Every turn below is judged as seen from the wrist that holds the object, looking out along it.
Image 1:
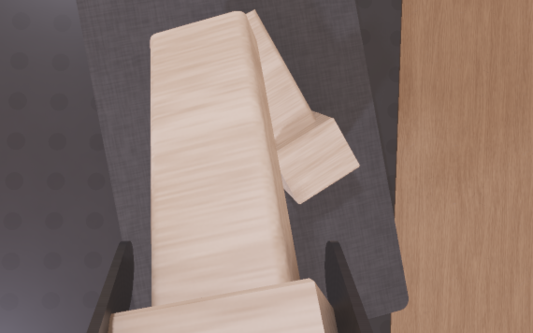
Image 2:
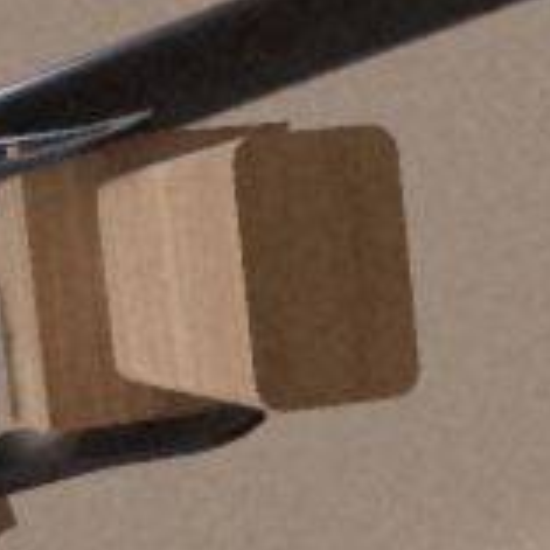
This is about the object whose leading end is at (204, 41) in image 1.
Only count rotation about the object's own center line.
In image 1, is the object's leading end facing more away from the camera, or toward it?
away
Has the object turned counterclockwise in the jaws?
yes
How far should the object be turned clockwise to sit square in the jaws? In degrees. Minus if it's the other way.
17
